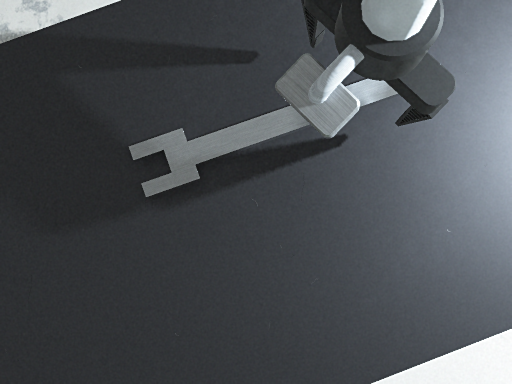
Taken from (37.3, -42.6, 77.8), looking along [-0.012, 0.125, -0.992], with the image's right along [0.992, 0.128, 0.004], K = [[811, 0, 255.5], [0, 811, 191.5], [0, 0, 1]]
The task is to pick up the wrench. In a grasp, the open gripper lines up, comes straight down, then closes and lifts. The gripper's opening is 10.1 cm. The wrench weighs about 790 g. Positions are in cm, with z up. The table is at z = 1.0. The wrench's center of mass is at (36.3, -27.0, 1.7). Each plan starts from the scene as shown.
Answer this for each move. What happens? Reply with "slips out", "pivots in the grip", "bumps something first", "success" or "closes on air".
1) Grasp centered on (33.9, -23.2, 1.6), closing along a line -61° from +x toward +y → bumps something first
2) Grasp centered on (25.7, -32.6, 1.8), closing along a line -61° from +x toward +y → pivots in the grip
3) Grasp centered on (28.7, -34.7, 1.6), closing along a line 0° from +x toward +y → slips out
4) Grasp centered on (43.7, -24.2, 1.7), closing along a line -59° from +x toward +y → pivots in the grip
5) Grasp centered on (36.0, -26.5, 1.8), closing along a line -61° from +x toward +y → success
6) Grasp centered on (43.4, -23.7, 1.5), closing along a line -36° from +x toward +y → pivots in the grip
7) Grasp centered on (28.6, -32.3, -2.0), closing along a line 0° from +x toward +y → bumps something first
